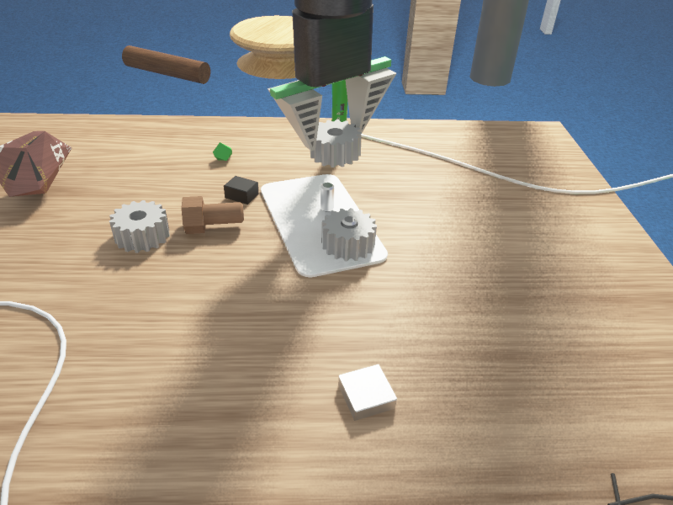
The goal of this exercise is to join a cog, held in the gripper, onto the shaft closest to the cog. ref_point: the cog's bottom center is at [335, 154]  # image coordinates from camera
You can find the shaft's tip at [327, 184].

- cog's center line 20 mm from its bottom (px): [335, 132]
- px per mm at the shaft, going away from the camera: 0.6
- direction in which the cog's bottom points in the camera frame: [0.00, 0.76, 0.65]
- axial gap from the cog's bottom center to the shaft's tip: 21 mm
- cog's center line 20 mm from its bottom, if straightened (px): [336, 132]
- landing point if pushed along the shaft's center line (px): [334, 175]

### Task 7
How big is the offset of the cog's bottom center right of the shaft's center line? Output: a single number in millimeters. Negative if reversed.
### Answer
6

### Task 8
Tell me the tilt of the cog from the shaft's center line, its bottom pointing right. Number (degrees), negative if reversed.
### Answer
2

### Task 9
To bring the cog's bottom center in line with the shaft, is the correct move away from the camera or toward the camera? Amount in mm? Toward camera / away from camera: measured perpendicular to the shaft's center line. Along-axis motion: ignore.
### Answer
toward, 16 mm
